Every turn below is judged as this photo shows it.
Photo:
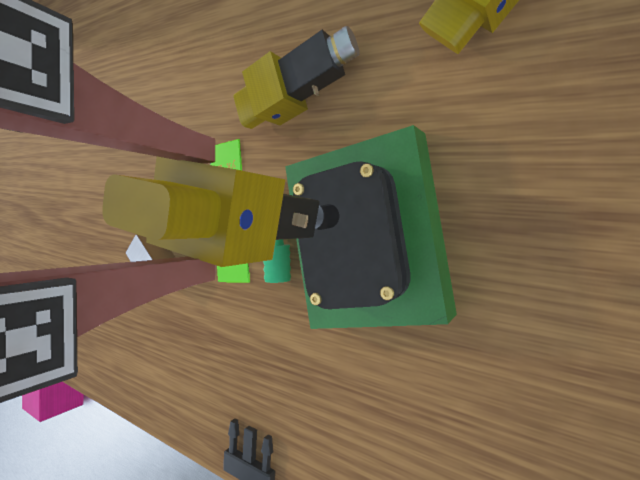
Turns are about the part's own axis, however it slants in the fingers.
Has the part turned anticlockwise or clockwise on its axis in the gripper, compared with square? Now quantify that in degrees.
11° clockwise

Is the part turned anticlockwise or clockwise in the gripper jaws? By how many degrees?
11° clockwise

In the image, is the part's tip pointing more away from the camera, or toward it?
Away
